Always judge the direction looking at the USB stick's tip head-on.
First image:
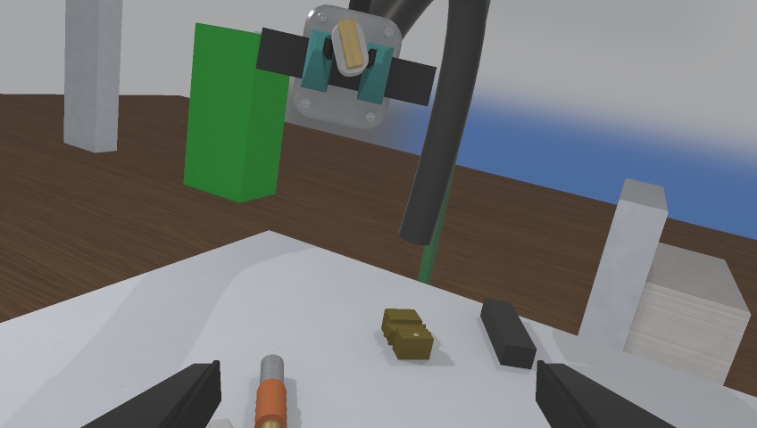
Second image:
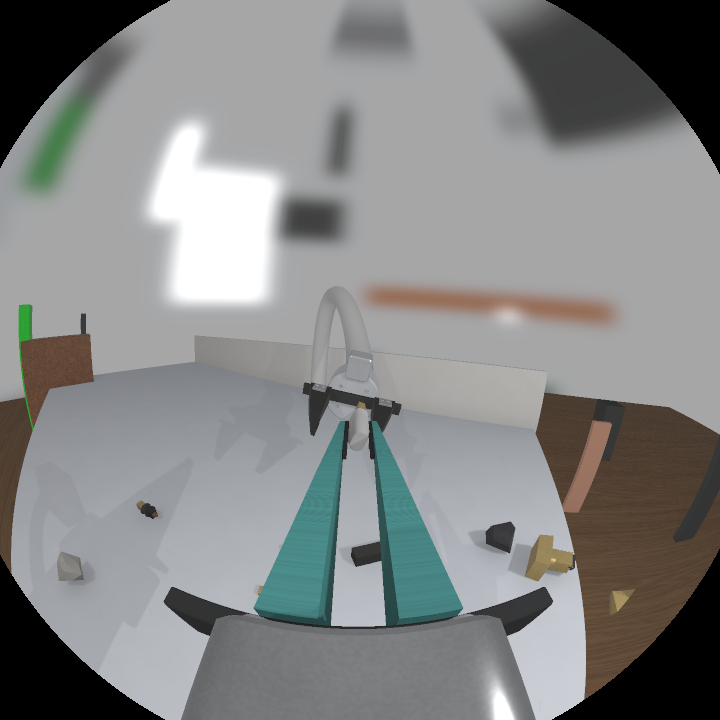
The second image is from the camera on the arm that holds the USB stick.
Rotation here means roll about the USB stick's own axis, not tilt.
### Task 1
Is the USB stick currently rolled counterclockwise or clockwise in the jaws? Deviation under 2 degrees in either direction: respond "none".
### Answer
counterclockwise
